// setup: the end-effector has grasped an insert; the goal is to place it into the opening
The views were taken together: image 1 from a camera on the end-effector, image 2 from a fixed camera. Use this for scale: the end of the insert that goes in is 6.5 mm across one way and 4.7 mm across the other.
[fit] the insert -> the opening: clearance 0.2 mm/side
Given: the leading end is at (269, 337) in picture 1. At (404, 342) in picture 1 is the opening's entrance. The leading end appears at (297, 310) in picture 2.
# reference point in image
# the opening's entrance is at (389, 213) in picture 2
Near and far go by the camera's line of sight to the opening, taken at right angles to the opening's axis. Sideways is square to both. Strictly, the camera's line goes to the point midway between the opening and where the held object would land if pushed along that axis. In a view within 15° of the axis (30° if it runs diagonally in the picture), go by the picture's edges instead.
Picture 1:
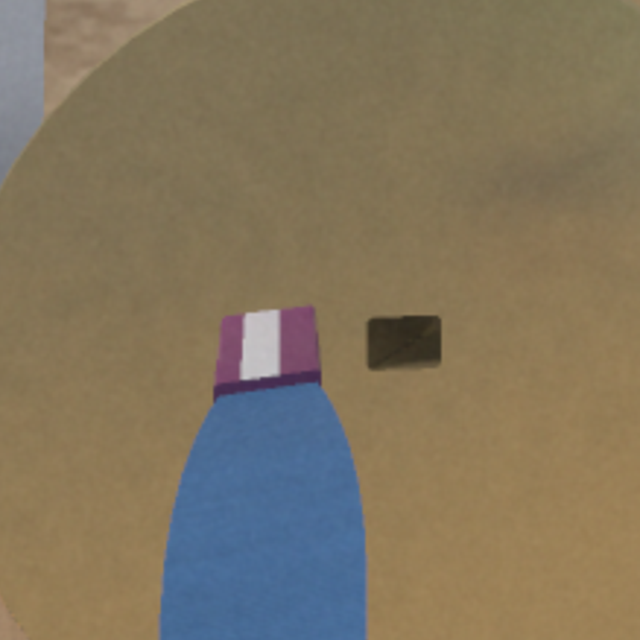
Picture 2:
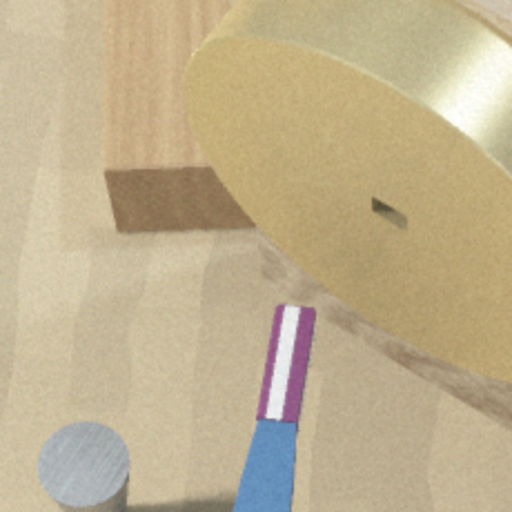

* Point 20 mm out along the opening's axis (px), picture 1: (306, 403)
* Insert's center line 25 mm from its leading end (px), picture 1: (268, 435)
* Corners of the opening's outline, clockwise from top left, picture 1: (367, 317), (441, 314), (441, 368), (366, 371)
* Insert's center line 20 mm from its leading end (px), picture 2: (277, 428)
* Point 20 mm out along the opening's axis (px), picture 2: (320, 304)
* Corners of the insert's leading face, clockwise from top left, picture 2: (278, 303), (314, 307), (315, 318), (279, 314)
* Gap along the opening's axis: 25.9 mm
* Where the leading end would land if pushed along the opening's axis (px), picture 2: (388, 192)
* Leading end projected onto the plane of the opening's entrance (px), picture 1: (402, 271)
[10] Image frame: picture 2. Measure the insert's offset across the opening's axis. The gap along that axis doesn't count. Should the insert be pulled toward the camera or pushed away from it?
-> pushed
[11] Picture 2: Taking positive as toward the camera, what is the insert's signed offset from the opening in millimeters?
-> +6.6 mm
